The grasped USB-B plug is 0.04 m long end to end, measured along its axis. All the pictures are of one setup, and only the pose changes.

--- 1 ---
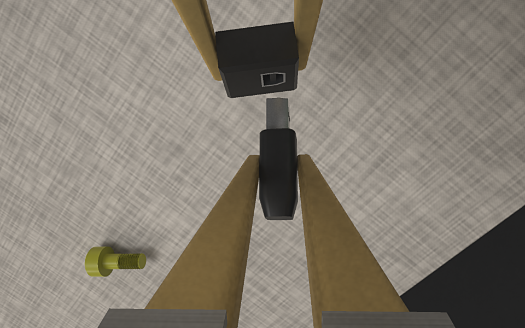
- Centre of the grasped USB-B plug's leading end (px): [278, 102]
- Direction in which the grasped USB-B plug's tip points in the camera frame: [0.01, -0.96, 0.27]
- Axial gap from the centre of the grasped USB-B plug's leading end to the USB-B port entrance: 11.2 mm

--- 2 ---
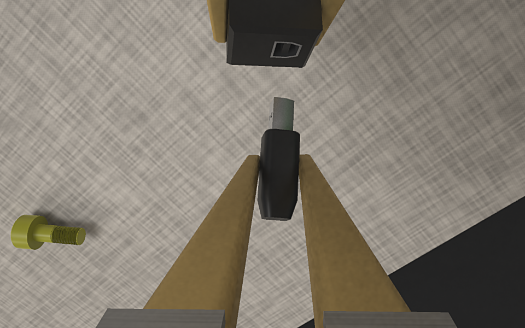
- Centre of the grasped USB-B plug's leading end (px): [282, 102]
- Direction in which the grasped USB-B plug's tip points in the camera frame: [0.06, -0.97, 0.23]
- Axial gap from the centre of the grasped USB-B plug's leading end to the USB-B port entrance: 12.2 mm

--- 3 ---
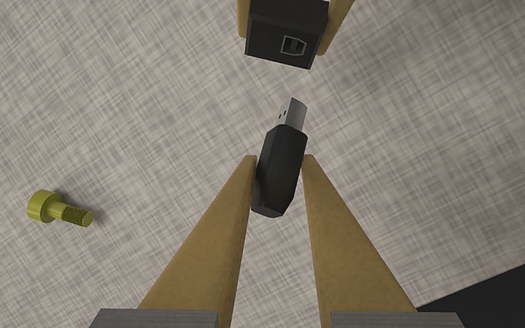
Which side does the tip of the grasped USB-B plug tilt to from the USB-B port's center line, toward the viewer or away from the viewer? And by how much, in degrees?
2° toward
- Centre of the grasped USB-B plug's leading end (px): [294, 105]
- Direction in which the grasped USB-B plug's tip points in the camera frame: [0.25, -0.89, 0.37]
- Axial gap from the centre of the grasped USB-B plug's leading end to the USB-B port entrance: 25.6 mm

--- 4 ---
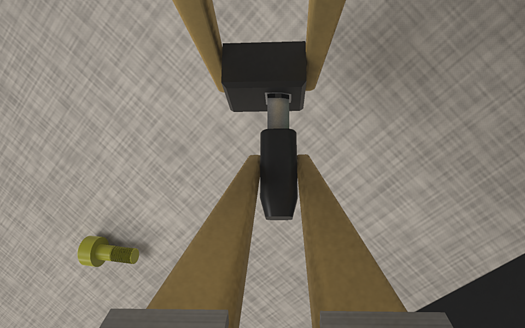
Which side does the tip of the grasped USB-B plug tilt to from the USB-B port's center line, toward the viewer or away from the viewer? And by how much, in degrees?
0°
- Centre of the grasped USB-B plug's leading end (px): [278, 102]
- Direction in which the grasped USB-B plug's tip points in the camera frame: [0.01, -0.96, 0.27]
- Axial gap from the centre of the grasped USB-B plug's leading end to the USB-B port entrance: 1.4 mm

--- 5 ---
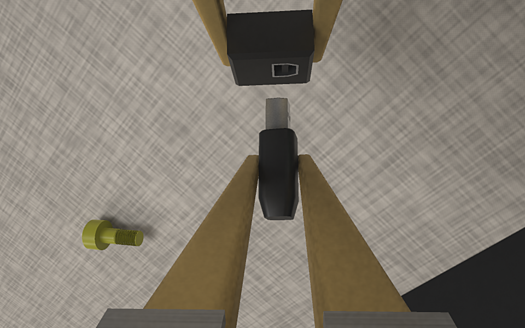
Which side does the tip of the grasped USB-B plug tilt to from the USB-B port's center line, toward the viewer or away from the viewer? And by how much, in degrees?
2° away
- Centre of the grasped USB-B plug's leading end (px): [278, 102]
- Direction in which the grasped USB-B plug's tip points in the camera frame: [0.01, -0.96, 0.27]
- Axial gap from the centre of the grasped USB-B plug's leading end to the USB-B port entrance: 9.7 mm

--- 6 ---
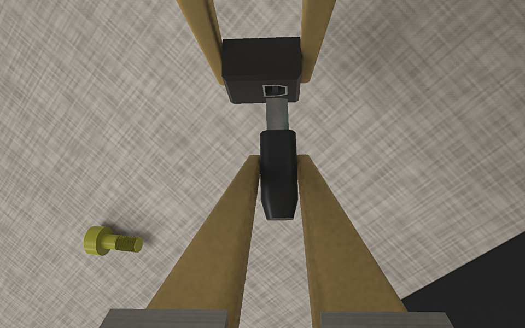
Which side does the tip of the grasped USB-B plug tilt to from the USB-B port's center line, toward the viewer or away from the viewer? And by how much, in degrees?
1° toward
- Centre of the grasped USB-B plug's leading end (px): [277, 101]
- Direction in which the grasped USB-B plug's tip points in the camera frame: [-0.01, -0.97, 0.23]
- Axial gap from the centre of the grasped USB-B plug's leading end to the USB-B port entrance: 8.1 mm

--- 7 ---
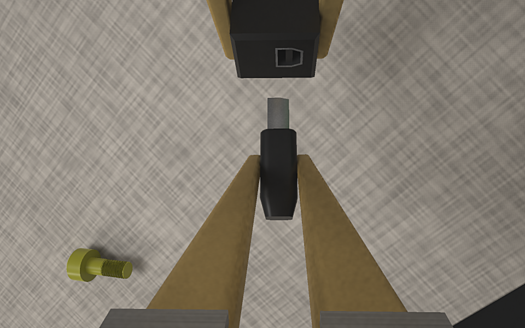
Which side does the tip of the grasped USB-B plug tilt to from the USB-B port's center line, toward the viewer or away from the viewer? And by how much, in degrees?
8° toward
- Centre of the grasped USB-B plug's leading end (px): [278, 102]
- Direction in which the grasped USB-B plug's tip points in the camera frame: [0.01, -0.96, 0.27]
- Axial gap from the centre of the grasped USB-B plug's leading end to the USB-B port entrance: 9.8 mm

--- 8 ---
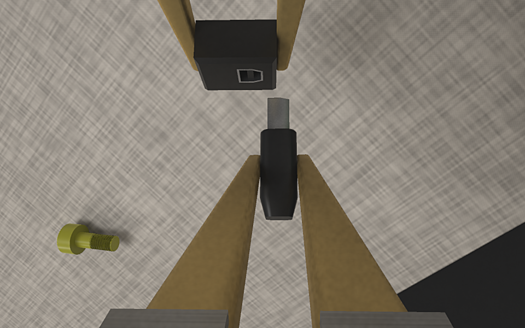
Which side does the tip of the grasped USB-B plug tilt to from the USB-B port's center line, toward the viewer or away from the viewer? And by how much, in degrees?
0°
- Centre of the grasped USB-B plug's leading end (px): [278, 102]
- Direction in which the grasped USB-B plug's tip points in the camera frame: [0.01, -0.96, 0.27]
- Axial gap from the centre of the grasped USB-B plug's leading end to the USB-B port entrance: 10.5 mm
